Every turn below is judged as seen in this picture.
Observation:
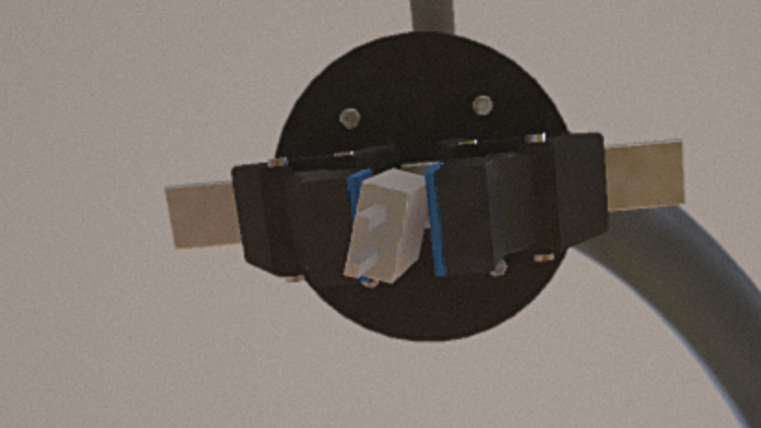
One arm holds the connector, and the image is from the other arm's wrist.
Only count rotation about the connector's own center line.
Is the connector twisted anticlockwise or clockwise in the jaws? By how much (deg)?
19 degrees clockwise
